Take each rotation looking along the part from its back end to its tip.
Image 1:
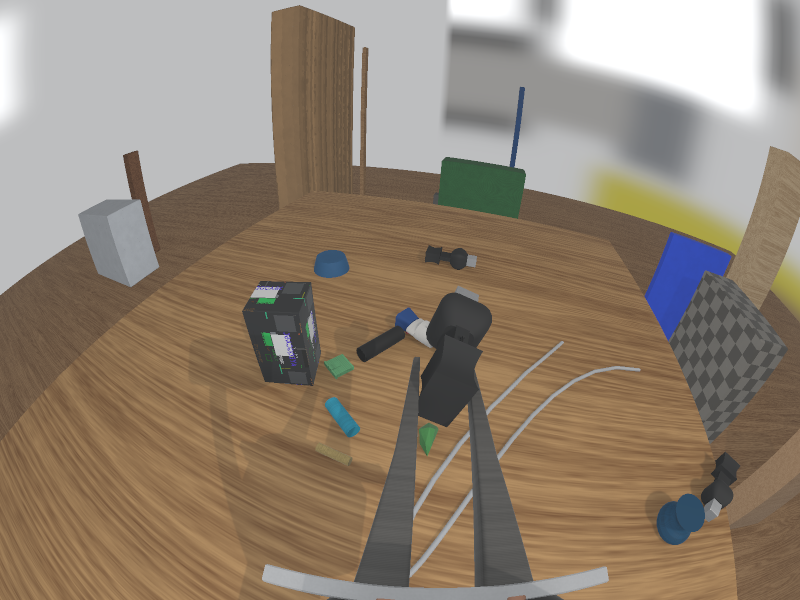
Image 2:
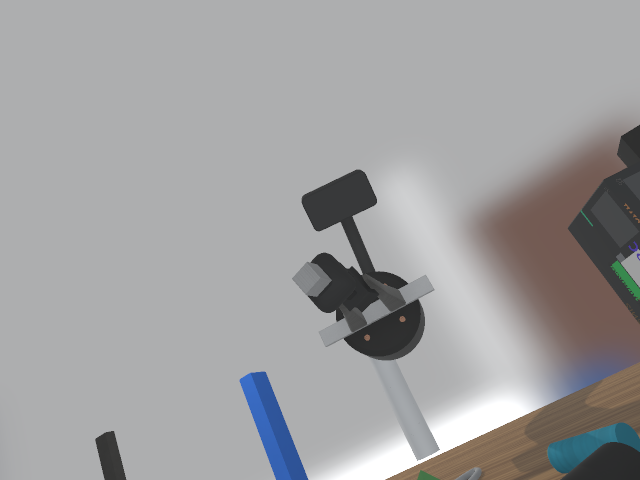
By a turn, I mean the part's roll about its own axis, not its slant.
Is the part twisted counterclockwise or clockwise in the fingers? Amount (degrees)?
Clockwise, 16 degrees
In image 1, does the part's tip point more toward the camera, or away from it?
Away
